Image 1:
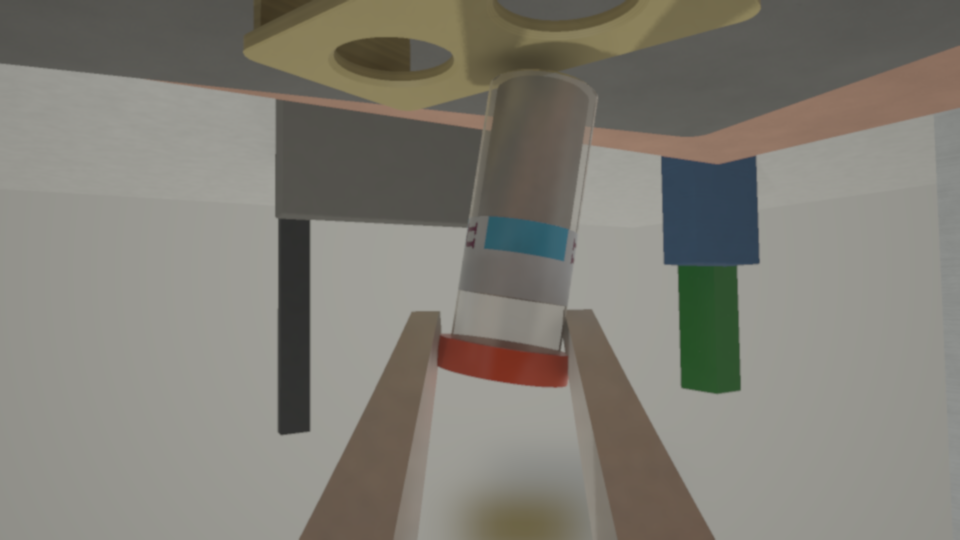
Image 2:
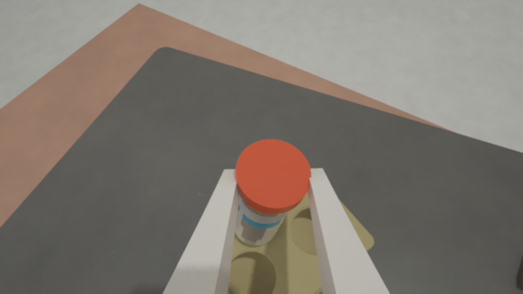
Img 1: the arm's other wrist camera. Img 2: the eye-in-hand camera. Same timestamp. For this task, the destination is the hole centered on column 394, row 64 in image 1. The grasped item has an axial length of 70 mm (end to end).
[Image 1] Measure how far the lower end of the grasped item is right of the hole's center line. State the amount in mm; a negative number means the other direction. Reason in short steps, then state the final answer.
Tip at (543, 89), hole at (394, 64)
Gap along the axis ≈ 6.5 mm
Pushed straight in, it lands at (543, 63)
Its miss has a component of 148.7 px right
Scale that way ≈ 4.05 px/mm
Offset = 148.7 / 4.05 = 36.7 mm
Final answer: +36.7

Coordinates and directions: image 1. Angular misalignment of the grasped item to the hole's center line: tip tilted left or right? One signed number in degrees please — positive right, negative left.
+9
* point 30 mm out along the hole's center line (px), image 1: (395, 185)
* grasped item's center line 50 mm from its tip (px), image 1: (513, 289)
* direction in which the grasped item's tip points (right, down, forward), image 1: [0.15, -0.99, 0.05]
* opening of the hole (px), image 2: (315, 229)
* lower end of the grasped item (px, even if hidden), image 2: (255, 223)
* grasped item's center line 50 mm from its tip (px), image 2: (267, 190)
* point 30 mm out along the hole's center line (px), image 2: (321, 211)
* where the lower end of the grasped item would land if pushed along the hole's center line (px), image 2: (255, 227)

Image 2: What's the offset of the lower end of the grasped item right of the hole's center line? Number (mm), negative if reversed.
-36.6
